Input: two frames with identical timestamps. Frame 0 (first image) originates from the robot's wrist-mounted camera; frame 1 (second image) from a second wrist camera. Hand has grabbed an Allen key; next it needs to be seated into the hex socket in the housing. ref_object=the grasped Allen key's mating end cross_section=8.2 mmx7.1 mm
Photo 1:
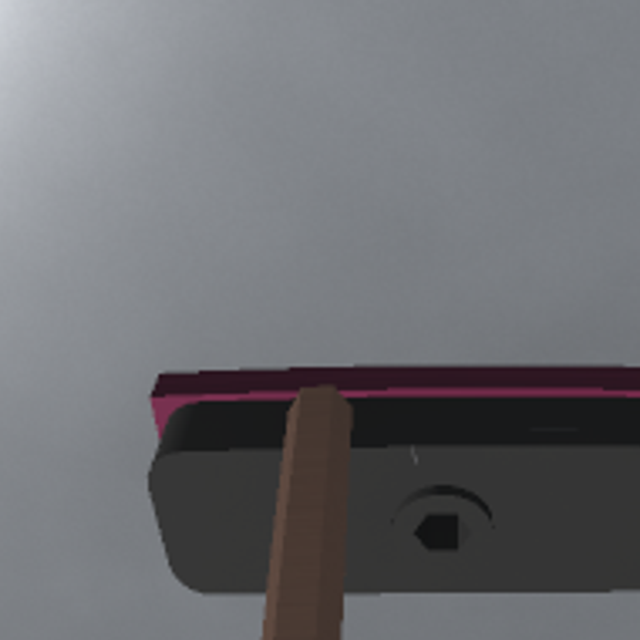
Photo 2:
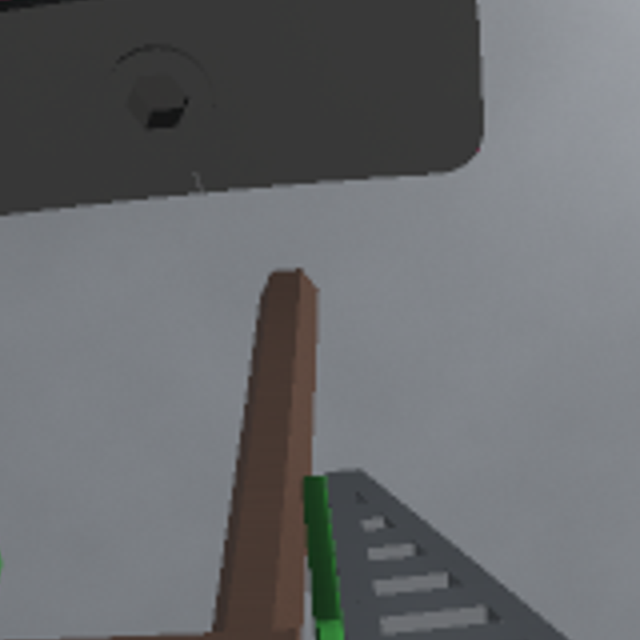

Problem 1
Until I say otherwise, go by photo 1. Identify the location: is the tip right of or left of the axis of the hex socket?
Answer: Left

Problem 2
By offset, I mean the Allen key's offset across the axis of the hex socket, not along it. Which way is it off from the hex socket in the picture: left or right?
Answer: Left

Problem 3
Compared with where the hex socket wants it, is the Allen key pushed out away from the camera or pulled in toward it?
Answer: Pulled in

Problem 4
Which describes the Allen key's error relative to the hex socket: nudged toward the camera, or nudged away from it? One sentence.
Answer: It's nudged toward the camera.

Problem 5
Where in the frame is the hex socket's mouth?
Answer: [442, 532]

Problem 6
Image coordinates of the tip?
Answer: [320, 407]

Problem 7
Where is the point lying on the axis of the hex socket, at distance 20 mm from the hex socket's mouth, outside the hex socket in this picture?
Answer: [441, 632]

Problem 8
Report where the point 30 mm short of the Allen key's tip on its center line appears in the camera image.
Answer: [306, 570]

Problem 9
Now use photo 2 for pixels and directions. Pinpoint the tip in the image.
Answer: [289, 291]

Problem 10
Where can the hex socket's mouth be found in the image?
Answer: [157, 101]

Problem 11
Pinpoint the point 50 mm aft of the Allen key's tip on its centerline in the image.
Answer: [271, 491]

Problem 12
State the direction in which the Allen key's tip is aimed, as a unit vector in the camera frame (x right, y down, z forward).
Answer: [0.13, -0.57, 0.81]

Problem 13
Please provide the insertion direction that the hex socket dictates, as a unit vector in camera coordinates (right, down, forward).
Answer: [0.08, -0.57, 0.82]

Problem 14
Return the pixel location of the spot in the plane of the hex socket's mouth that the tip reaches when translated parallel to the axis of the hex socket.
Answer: [289, 275]

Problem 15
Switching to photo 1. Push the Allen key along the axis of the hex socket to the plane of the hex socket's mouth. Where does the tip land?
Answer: [325, 381]
